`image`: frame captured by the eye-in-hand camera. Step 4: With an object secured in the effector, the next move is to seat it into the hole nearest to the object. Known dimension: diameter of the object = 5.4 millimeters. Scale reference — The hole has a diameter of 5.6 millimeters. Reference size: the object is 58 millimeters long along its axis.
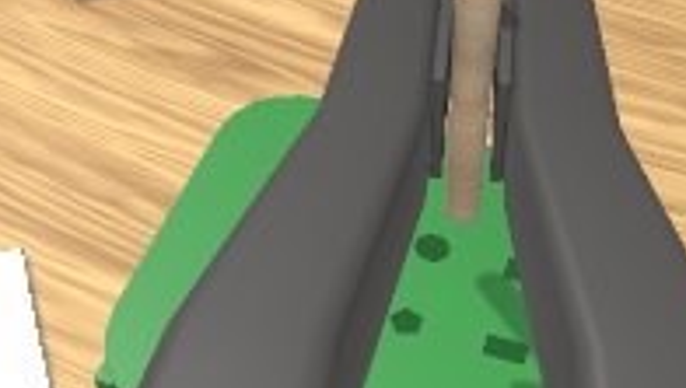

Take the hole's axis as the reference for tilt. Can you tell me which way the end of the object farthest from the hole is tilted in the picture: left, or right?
Left
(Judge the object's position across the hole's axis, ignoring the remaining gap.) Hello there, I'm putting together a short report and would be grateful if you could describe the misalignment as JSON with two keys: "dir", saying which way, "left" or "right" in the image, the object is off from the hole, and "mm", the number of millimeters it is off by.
{"dir": "right", "mm": 4}
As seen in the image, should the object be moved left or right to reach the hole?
Left
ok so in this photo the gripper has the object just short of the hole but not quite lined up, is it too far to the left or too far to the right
too far to the right
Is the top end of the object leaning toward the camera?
Yes
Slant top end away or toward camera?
away
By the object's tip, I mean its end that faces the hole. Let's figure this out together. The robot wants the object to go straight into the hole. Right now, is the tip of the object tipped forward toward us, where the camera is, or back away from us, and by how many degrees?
Back away from us, 14 degrees.
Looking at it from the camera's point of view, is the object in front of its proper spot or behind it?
front
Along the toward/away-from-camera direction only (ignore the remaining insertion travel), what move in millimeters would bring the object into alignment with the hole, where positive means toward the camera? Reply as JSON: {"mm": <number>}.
{"mm": -1}
